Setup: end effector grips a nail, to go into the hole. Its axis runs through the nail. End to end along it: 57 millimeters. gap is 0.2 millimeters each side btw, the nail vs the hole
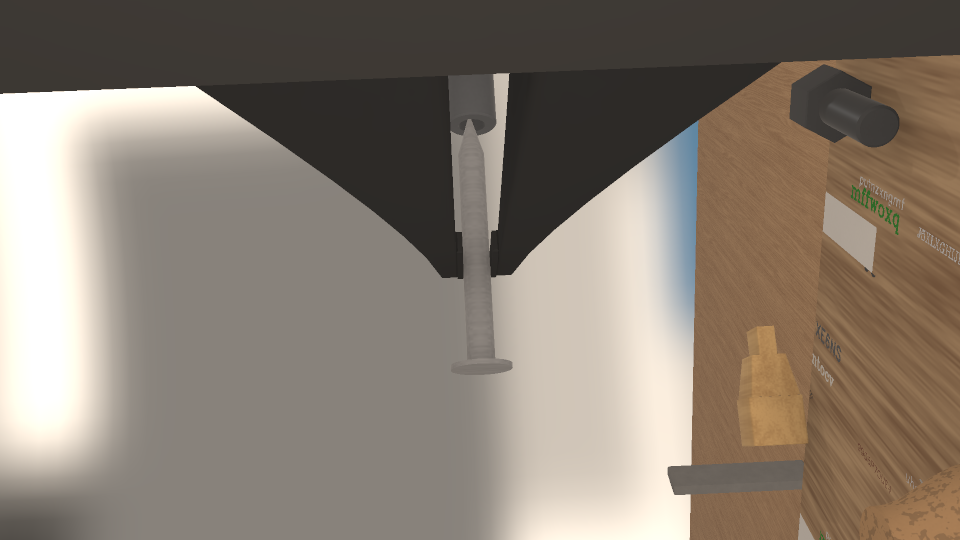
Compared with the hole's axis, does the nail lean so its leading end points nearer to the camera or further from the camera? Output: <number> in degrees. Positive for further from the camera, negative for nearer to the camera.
0

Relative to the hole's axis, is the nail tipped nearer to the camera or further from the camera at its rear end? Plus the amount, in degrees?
0°

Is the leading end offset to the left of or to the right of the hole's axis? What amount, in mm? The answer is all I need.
Left, 0.5 mm

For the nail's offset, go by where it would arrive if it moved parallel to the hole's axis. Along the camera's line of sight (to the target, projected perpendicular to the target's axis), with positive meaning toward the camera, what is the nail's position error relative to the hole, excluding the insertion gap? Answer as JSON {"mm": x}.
{"mm": 7.3}

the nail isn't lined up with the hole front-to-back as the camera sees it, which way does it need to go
back, away from the camera

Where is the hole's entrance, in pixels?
(471, 125)

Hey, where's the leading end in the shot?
(469, 119)

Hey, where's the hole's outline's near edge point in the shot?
(471, 119)

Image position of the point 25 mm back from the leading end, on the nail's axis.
(474, 222)

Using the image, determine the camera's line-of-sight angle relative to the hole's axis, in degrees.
63°

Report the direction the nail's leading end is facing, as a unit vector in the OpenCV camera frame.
[-0.05, -0.95, 0.30]

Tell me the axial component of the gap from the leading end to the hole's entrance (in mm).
2.3 mm

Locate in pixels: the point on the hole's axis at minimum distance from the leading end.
(472, 134)

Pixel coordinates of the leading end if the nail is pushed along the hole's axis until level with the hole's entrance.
(468, 110)

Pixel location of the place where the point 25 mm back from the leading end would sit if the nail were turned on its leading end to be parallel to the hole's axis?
(474, 222)
